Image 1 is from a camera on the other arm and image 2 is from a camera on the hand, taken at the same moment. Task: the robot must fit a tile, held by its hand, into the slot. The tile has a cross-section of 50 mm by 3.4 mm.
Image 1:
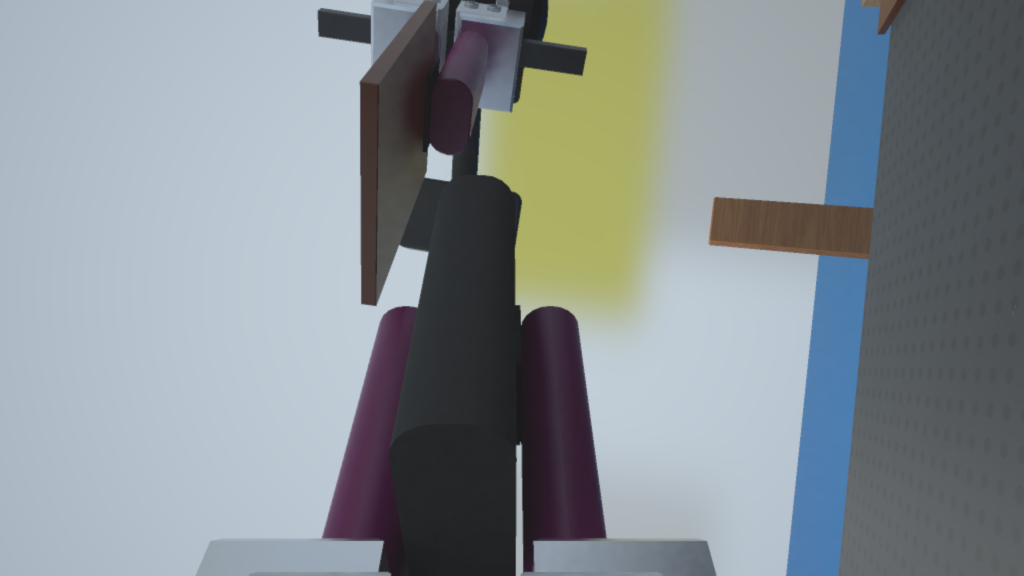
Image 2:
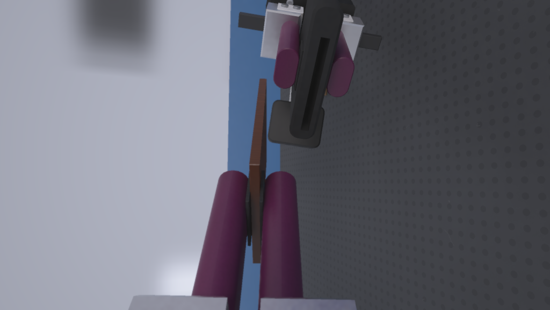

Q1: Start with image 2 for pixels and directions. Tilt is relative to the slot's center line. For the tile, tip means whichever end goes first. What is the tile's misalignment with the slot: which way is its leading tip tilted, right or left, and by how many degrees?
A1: Left, 3 degrees
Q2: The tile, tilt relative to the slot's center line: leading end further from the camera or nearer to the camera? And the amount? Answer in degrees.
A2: 1 degree further
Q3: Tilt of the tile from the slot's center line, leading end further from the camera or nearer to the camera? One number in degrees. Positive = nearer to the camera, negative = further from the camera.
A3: -1
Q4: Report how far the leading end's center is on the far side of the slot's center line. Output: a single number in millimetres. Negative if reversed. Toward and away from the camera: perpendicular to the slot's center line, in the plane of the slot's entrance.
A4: +20.3
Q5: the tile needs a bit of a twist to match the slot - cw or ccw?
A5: cw
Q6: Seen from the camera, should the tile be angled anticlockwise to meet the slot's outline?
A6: No
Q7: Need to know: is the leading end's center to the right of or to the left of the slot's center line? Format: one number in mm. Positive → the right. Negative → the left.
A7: -25.4
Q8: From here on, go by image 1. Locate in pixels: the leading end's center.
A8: (368, 206)
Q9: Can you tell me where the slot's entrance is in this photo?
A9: (485, 306)
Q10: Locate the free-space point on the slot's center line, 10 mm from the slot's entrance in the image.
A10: (487, 279)
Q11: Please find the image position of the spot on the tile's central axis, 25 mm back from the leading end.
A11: (393, 156)
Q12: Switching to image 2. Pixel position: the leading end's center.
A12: (263, 122)
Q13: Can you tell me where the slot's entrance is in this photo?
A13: (314, 88)
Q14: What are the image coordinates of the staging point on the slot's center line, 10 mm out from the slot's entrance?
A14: (314, 96)
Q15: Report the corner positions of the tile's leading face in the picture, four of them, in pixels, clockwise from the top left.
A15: (259, 78), (266, 78), (266, 160), (260, 160)
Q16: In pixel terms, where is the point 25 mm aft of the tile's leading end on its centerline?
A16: (261, 148)
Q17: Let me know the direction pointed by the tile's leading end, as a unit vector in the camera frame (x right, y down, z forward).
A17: [0.01, -0.57, 0.82]
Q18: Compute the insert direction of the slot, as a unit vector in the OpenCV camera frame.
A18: [0.06, -0.58, 0.82]
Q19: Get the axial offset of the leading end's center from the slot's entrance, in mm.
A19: 2.7
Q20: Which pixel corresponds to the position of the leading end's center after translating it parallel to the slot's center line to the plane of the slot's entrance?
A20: (263, 120)
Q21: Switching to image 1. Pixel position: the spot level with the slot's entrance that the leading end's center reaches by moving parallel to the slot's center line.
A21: (366, 213)
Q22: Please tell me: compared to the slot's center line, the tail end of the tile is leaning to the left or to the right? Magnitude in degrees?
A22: 3 degrees right
